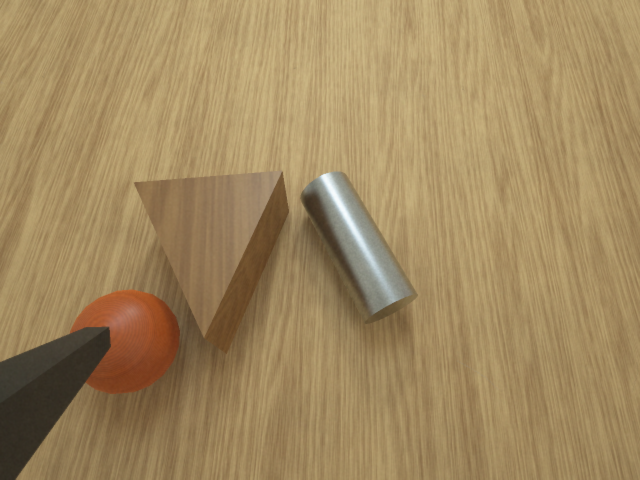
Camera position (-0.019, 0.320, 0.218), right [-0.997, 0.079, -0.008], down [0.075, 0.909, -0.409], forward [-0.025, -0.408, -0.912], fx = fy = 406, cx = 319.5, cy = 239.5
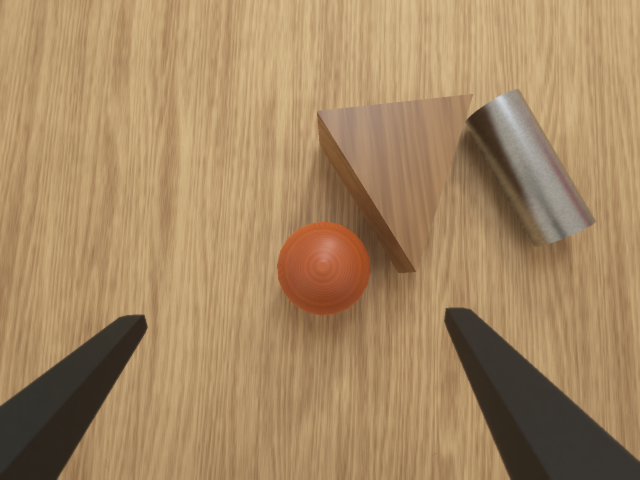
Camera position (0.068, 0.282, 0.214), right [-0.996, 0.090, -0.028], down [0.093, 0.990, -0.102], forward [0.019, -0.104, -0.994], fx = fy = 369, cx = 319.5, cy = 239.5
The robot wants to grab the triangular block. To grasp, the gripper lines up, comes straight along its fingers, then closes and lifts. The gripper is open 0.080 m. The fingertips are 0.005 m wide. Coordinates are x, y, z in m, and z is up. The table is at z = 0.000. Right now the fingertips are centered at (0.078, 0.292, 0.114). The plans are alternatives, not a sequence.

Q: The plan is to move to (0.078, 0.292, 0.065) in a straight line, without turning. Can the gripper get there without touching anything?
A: Yes

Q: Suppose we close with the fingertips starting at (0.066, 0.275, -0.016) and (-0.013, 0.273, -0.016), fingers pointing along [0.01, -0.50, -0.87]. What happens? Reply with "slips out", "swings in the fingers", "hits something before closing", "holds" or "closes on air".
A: hits something before closing

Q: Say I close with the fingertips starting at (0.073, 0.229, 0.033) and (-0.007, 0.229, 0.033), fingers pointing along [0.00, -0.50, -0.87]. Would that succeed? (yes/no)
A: yes

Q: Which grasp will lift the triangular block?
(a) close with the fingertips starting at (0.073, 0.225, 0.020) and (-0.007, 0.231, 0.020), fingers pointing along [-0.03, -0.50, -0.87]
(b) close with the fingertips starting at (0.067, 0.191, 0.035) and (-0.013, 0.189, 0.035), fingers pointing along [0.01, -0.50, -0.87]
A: (a)
